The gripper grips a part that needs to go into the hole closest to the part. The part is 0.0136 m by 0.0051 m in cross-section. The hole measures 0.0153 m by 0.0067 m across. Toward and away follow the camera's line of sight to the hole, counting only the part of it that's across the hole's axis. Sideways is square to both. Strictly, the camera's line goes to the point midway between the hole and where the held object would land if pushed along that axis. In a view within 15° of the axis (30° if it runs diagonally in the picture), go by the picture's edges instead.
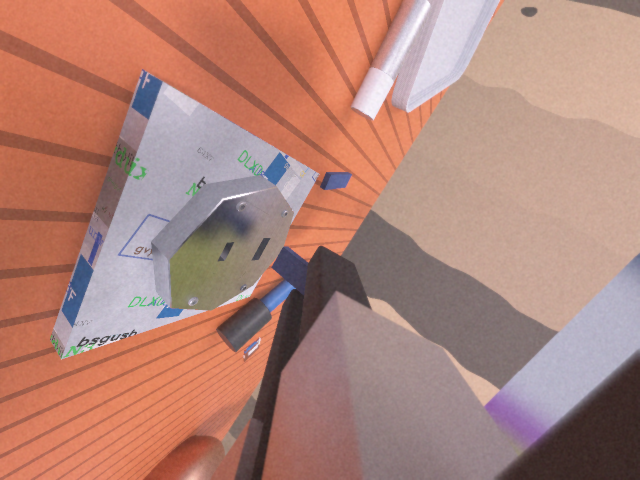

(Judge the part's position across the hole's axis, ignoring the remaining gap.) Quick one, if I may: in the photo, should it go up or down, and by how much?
Down, 3 mm
